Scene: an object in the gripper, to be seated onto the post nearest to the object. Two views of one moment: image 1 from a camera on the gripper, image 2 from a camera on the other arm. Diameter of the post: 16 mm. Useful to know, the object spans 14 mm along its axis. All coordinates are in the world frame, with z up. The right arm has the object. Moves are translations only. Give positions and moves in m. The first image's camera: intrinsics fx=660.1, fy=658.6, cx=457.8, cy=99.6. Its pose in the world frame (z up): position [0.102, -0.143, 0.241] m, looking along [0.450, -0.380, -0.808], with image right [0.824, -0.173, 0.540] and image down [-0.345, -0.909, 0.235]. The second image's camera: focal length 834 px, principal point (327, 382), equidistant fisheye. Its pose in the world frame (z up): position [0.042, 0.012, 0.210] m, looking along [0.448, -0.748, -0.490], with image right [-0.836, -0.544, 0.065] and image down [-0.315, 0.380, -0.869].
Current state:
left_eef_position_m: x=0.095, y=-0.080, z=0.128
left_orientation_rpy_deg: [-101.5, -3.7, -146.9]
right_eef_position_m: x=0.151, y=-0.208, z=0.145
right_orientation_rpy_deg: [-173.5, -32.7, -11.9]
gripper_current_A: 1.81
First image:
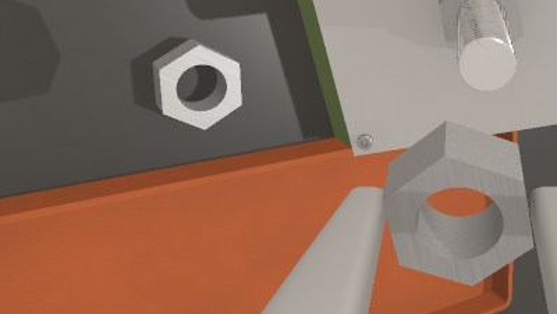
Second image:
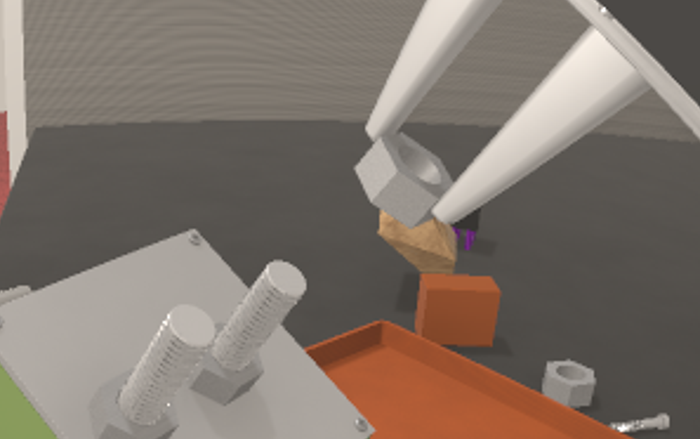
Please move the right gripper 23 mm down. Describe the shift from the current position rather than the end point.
x=0.000, y=0.000, z=-0.023
